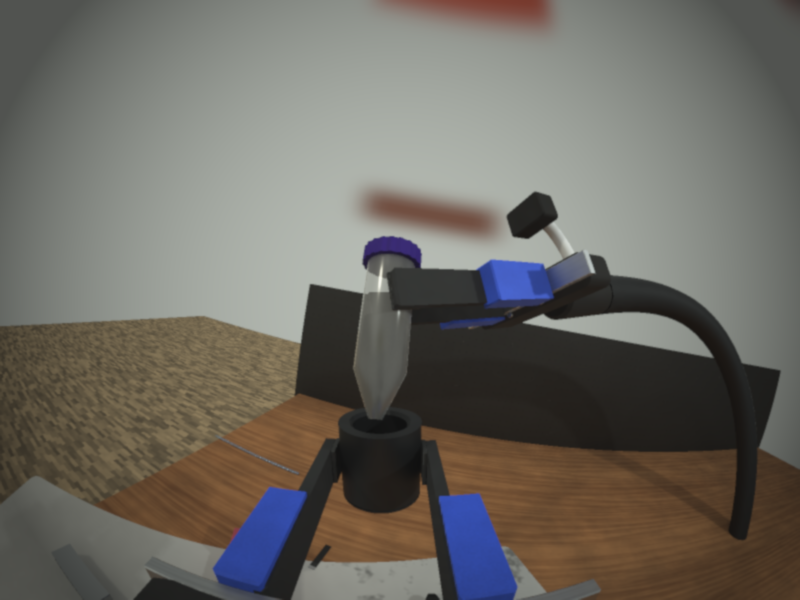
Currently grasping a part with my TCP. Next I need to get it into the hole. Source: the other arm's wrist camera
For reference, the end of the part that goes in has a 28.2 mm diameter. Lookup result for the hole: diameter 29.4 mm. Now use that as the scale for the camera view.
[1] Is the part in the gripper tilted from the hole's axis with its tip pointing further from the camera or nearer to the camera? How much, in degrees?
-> nearer, 24°

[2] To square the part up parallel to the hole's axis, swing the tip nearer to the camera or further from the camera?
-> further

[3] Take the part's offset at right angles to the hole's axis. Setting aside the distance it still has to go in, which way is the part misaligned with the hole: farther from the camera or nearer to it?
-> Nearer

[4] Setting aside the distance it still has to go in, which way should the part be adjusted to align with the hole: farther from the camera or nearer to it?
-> Farther

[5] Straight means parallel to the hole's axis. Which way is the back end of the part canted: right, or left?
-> It's canted right.

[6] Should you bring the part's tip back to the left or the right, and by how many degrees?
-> The right, 7°

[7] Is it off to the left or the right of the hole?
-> left

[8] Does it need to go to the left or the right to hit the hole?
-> right
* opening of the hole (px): (379, 420)
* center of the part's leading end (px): (375, 419)
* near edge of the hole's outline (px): (380, 432)
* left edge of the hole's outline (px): (352, 420)
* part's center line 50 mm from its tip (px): (384, 327)
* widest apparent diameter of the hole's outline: 54 px
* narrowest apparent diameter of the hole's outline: 21 px
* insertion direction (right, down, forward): [0.00, 1.00, 0.02]
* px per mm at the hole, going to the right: 1.9
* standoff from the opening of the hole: 4 mm
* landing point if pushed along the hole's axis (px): (375, 426)
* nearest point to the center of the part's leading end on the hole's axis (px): (379, 413)
